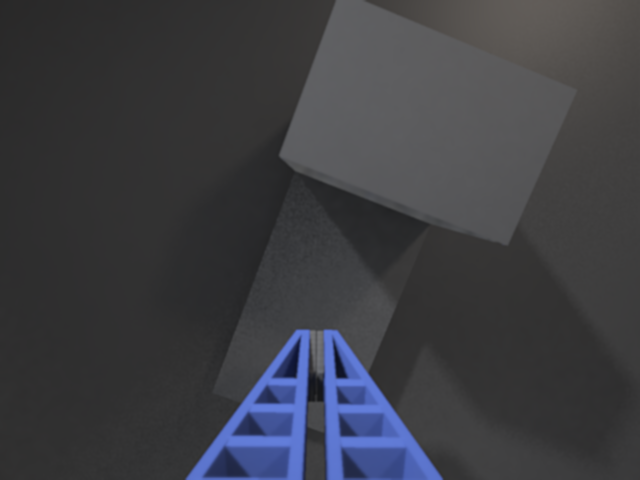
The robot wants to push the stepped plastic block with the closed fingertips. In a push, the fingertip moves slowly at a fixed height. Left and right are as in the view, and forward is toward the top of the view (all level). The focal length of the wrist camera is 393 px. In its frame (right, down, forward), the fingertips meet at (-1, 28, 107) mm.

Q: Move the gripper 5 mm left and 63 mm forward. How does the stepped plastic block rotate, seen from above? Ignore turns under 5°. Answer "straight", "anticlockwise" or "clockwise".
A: clockwise

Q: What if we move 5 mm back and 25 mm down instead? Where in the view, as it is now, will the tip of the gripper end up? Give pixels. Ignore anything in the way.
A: (317, 329)

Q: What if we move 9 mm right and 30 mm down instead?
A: (342, 311)
